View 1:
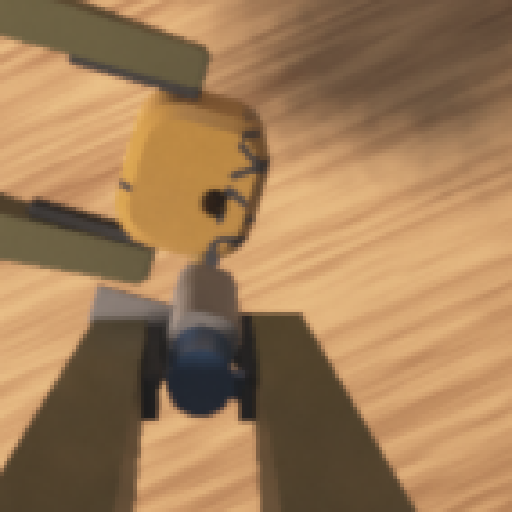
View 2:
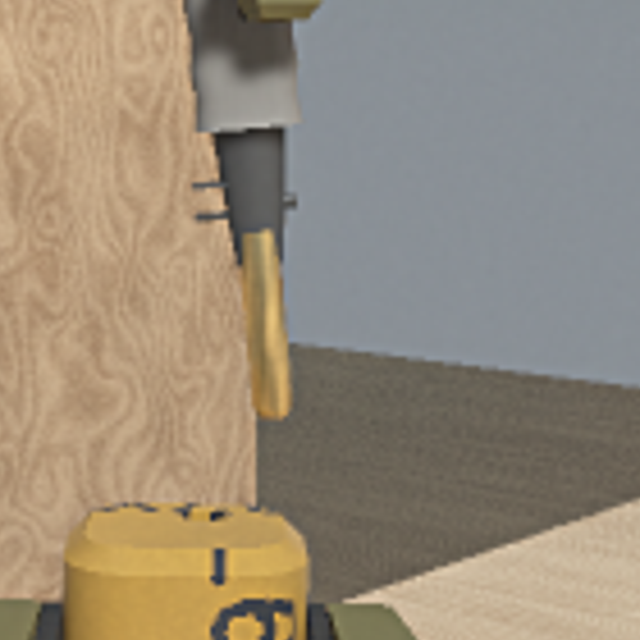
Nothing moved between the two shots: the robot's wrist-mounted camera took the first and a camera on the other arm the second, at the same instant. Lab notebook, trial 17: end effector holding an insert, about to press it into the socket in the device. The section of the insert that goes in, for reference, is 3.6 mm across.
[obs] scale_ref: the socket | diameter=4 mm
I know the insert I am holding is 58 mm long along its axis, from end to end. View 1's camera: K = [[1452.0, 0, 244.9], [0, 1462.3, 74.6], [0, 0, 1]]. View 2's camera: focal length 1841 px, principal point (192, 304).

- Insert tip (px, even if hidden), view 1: (202, 263)
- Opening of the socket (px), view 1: (215, 203)
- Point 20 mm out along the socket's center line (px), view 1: (216, 244)
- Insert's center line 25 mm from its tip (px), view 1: (201, 304)
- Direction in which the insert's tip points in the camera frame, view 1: [-0.03, -0.06, 1.00]
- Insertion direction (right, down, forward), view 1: [-0.03, -0.17, 0.99]
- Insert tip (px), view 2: (273, 415)
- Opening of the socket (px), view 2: (203, 515)
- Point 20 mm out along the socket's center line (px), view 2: (206, 290)
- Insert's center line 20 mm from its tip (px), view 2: (253, 189)
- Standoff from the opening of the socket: 9 mm
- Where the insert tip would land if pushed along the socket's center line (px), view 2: (271, 516)
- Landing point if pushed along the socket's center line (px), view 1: (202, 243)
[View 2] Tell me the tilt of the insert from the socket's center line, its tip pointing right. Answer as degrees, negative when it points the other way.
6
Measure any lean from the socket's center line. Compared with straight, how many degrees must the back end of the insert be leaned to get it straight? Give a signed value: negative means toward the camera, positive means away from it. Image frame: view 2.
+2°
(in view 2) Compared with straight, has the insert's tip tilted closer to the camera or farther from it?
Farther from the camera.
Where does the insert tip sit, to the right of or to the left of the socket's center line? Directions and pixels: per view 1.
Left
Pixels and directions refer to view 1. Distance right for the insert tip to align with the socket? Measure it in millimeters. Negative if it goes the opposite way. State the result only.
2
